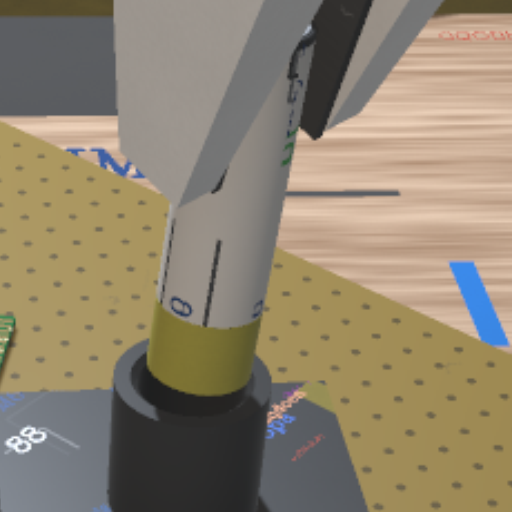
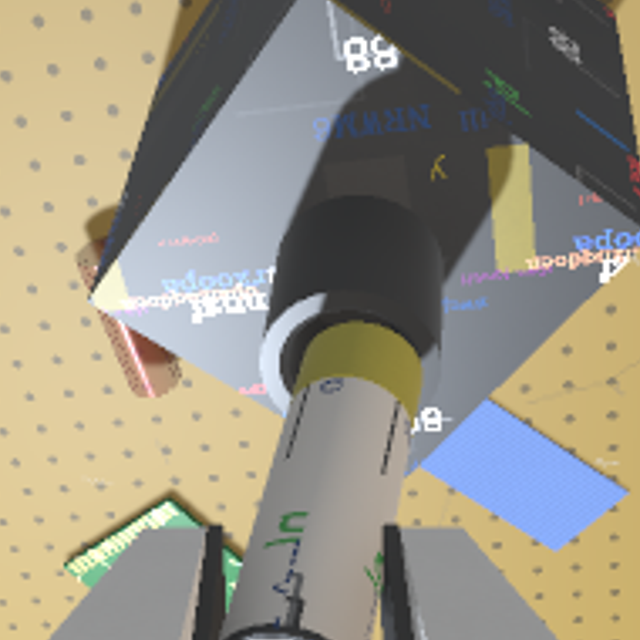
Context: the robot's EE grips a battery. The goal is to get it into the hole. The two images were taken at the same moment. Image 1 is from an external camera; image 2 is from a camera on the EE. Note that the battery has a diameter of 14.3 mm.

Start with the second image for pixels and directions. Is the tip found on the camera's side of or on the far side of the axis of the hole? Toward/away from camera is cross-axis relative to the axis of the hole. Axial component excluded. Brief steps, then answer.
The second image: tip at (362, 371), hole at (350, 368)
The first image: tip at (198, 368), hole at (192, 378)
Let g be the gap along the axis, d the offset away from the second image's camera, and s the offset to the right in the second image
s ≈ 1.6 mm
In the second image it looks 0.3 mm out along the axis: 0.6 g + 0.8 d - 0.01 s = 0.3
In the first image it looks 0.7 mm across the axis (right is positive): -0.68 d - 0.73 s = 0.7
Solving: g = 4.2 mm, d = -2.7 mm
Final answer: Camera's side
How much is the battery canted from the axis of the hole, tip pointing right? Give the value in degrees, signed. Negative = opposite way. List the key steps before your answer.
Tip at (362, 371)
30 mm back along its center line: (320, 543)
If it were straight, that would be at (348, 547)
The difference has a component of 28.3 px left
At about 9.7 px/mm, that's 28.3 / 9.7 = 2.9 mm
Its back end leans asin(2.9 / 30) = 6° that way, so its tip points right
Final answer: 6
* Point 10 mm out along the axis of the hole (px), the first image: (197, 318)
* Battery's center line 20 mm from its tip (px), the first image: (220, 238)
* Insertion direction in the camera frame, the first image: [-0.04, 0.77, 0.64]
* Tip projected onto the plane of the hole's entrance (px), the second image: (364, 351)
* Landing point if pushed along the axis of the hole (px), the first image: (196, 391)
